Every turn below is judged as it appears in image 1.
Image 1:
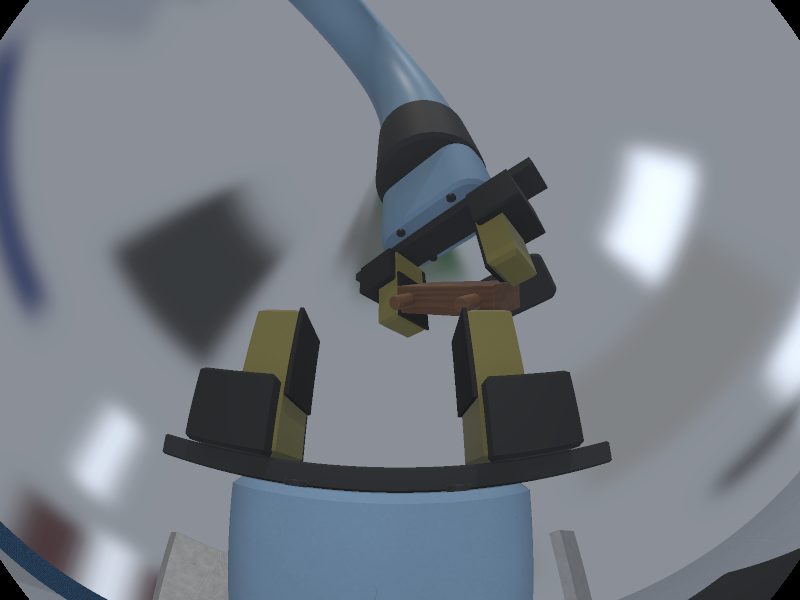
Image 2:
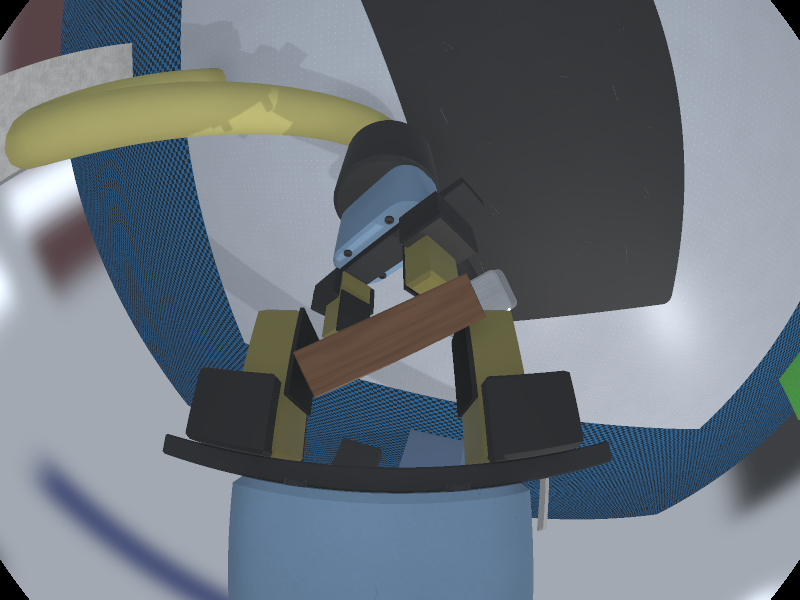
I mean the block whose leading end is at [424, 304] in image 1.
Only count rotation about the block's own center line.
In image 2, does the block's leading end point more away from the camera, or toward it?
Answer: away
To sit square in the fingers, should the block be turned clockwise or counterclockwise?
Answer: counterclockwise
